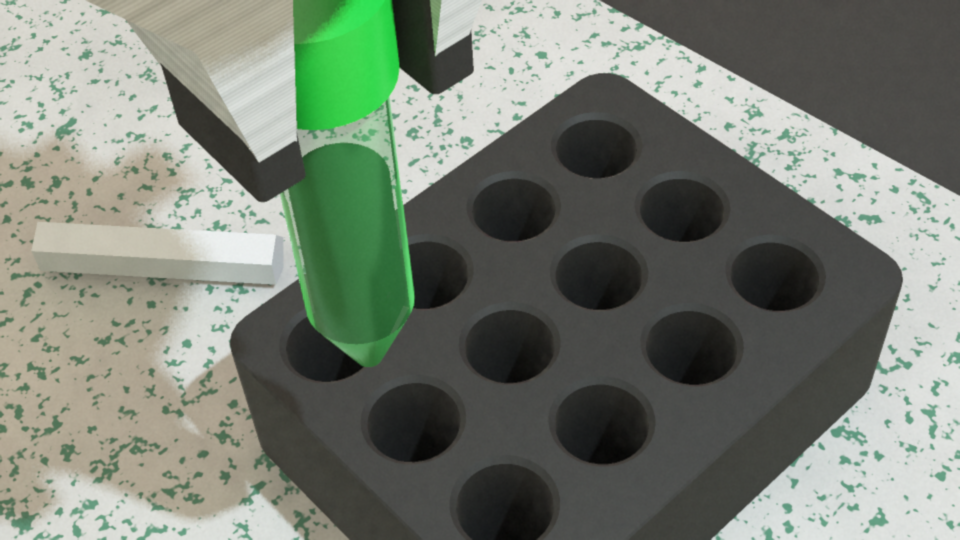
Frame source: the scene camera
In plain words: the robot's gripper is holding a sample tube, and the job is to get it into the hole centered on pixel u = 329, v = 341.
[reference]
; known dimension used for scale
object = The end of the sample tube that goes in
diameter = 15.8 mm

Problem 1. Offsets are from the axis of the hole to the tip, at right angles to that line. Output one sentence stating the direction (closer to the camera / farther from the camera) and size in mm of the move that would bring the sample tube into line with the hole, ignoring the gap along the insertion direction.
Move it 31.5 mm farther from the camera.
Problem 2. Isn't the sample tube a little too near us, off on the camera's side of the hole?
Yes
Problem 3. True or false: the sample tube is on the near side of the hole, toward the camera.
True
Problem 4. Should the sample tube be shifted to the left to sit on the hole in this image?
Yes
